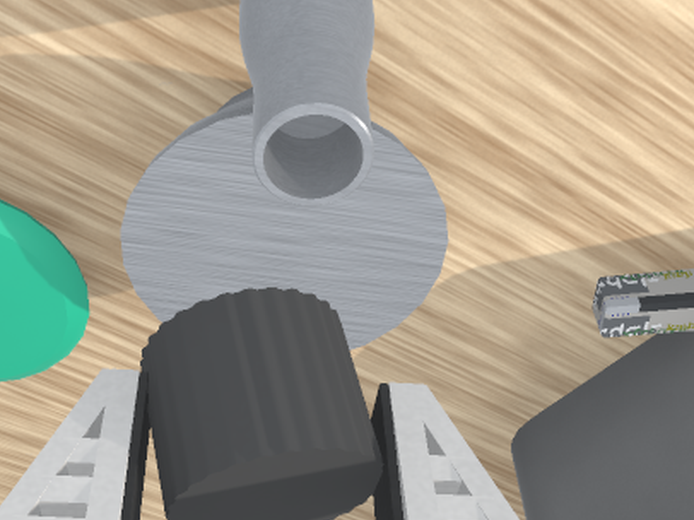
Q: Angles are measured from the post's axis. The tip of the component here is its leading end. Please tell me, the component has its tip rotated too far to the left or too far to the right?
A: Too far to the left.

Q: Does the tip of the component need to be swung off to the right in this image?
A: Yes.

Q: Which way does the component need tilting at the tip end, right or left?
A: Right

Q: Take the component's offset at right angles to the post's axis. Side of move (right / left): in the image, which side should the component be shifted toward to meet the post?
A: Right

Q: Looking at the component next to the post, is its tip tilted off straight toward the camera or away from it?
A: Its tip is tilted off toward the camera.

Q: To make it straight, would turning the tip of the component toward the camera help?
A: No

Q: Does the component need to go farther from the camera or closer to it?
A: Farther from the camera, by 6 mm.
